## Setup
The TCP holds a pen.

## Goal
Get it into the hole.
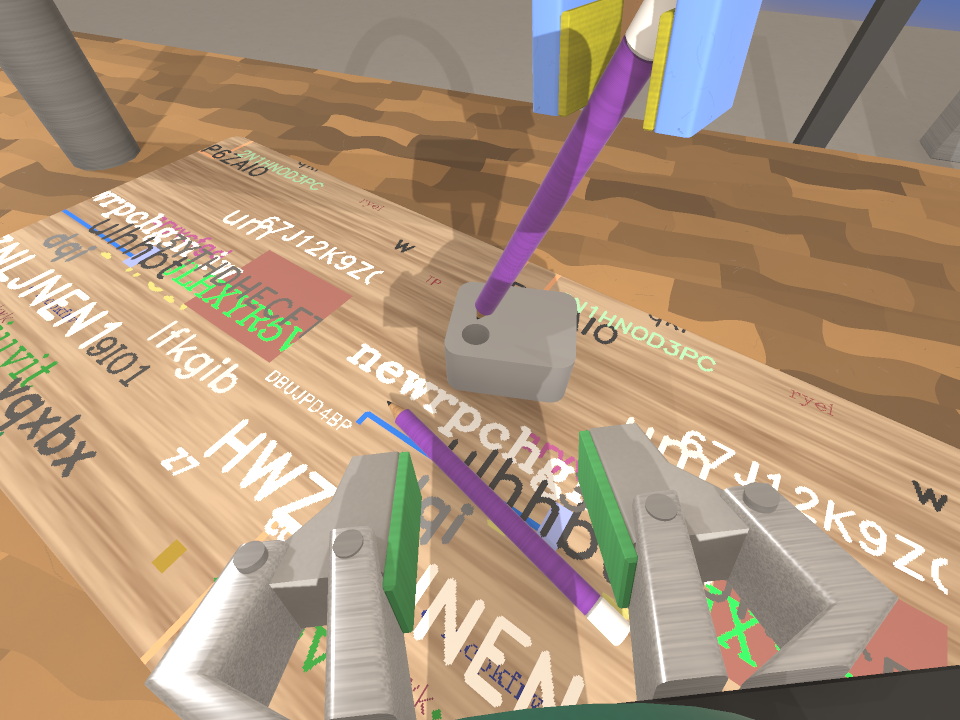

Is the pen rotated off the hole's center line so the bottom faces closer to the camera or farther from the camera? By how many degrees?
Farther, 15°

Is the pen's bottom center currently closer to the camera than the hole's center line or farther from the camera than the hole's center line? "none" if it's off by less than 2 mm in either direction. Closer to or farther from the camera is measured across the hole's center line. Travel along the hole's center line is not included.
none

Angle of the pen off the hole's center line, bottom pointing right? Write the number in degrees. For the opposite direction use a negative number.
-16

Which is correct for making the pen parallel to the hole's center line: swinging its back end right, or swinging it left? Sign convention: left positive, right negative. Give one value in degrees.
+16
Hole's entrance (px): [475, 334]
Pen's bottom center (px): [477, 318]
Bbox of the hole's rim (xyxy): [461, 323, 489, 344]
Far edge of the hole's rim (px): [475, 323]
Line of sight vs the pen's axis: 32°
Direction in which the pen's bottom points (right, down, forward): [-0.29, 0.37, 0.88]
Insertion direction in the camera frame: [-0.02, 0.61, 0.79]
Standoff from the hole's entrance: 10.4 mm
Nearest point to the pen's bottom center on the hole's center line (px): [475, 319]
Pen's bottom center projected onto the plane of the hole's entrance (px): [477, 333]
